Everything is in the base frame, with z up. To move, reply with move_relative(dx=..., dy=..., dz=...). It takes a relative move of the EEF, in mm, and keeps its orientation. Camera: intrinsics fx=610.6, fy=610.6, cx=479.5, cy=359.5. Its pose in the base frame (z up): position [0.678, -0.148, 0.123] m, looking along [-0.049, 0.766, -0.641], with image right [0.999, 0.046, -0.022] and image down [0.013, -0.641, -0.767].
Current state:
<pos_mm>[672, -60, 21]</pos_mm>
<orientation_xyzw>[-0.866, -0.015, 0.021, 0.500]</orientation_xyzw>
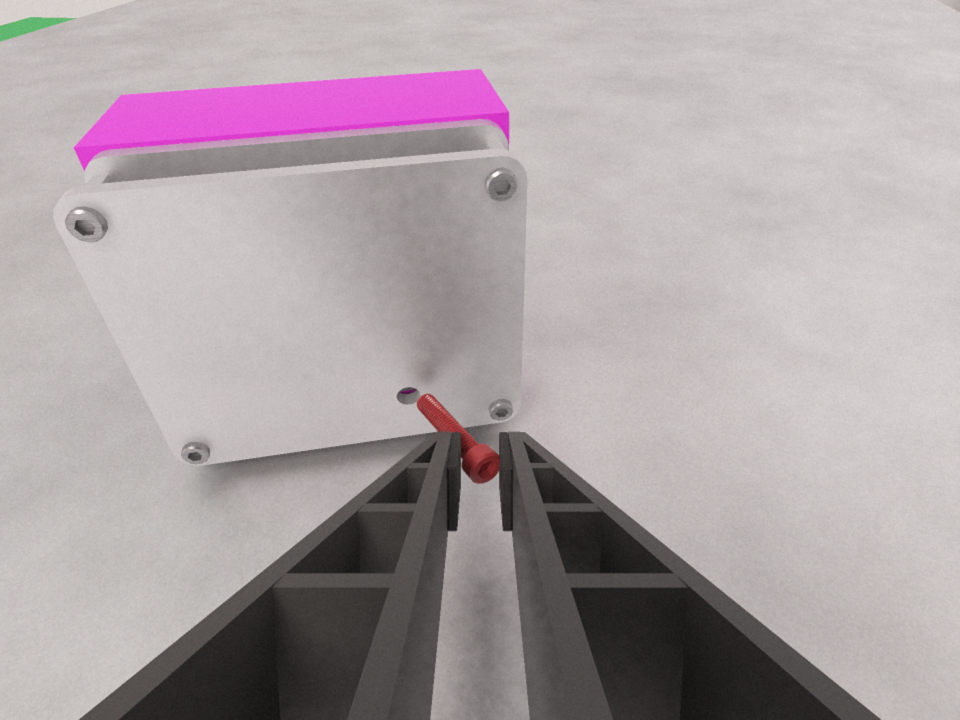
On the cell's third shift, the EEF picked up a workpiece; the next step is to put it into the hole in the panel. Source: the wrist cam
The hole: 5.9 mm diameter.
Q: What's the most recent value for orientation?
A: [-0.866, -0.015, 0.021, 0.500]
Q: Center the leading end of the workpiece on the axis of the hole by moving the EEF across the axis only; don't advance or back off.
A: move_relative(dx=-4, dy=-1, dz=-1)
